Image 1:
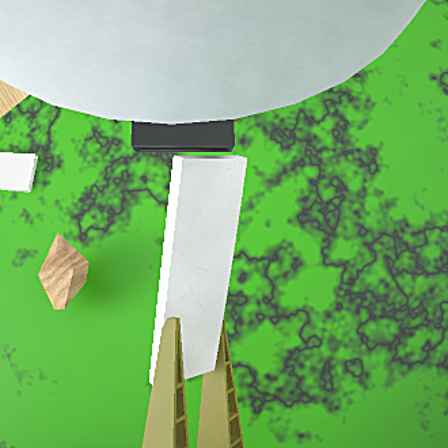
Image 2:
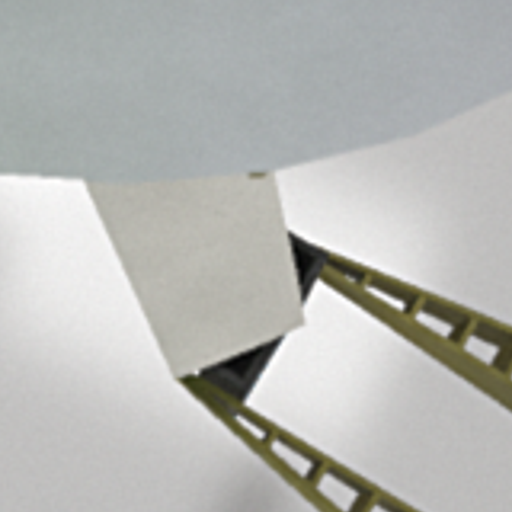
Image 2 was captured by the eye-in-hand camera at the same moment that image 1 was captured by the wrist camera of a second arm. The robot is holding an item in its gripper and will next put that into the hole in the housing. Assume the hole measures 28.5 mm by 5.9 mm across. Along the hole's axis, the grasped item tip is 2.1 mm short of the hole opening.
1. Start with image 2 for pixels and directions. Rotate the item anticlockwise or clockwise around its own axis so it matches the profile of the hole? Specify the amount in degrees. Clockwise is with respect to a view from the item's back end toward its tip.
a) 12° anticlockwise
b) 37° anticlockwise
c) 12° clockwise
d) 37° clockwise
b

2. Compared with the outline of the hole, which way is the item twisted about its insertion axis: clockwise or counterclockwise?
It's twisted clockwise.

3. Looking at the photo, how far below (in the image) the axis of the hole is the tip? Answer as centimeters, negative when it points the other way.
+0.74

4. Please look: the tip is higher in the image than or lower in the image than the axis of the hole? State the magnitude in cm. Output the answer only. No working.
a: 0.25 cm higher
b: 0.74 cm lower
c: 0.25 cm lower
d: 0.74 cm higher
b

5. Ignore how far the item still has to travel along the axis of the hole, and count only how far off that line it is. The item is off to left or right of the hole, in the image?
Left

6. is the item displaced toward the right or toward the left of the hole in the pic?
toward the left

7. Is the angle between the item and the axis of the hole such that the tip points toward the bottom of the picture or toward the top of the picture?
down

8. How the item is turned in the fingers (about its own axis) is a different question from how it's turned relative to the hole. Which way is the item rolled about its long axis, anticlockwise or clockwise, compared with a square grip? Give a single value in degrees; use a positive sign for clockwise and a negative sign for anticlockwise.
-19

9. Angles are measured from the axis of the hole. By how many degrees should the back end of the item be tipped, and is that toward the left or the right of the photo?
12°, toward the right.

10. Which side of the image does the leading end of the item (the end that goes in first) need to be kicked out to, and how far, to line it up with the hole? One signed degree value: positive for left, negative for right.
12°
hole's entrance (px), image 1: [183, 149]
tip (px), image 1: [212, 156]
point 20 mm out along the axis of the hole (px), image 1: [182, 211]
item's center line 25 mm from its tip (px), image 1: [202, 229]
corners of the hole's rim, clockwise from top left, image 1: [138, 147], [227, 147], [225, 151], [140, 151]
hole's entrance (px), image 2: [266, 308]
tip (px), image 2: [236, 343]
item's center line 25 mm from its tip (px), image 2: [214, 277]
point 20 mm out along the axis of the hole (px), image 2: [275, 281]
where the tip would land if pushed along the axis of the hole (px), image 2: [235, 345]
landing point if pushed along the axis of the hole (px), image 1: [212, 150]

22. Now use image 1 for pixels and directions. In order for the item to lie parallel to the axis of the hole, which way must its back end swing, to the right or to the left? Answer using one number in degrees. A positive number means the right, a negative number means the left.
+7

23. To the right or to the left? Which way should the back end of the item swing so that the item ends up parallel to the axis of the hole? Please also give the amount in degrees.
7° right
